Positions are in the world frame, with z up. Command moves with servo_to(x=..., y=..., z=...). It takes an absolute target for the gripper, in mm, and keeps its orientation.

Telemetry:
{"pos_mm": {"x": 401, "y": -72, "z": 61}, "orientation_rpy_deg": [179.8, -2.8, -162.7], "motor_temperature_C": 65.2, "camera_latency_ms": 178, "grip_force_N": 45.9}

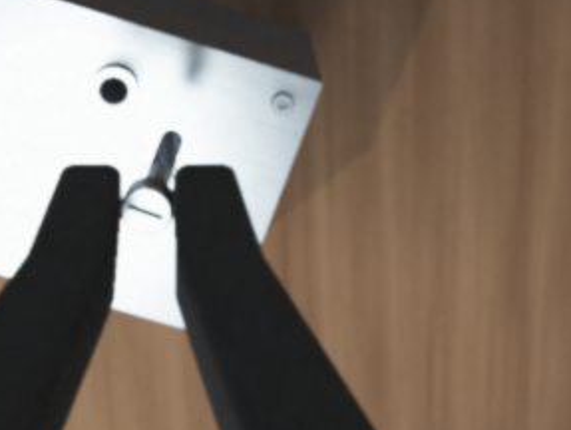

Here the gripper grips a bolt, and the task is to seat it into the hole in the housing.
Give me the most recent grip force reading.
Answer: 45.9 N
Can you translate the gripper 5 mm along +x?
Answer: servo_to(x=406, y=-72, z=61)
